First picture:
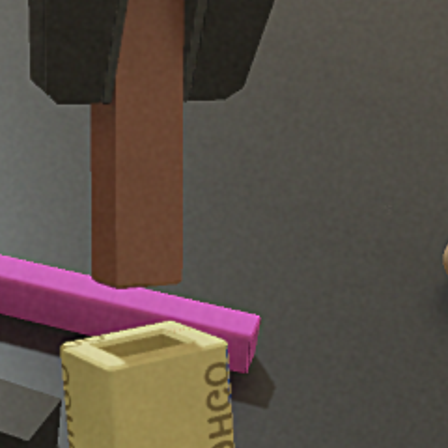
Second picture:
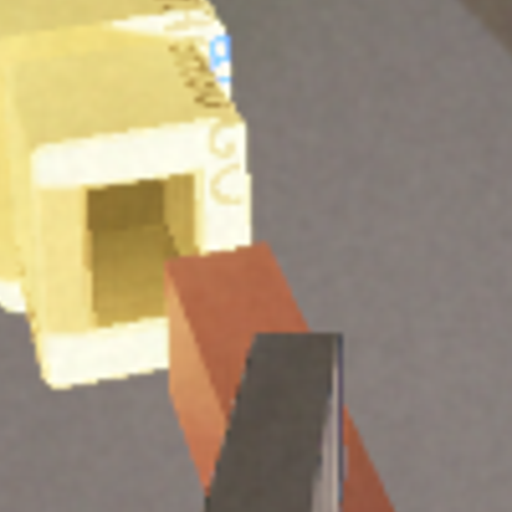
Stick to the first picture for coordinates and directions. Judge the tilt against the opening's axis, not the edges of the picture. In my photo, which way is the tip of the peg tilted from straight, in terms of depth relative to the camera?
Toward the camera

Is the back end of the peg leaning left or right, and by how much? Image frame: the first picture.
Right, 4°

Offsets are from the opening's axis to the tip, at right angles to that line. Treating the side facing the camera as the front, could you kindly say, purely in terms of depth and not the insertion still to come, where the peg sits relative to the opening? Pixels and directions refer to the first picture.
Behind it

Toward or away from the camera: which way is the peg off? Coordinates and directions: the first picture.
Away from the camera

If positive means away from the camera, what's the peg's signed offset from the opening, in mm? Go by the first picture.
+3.6 mm
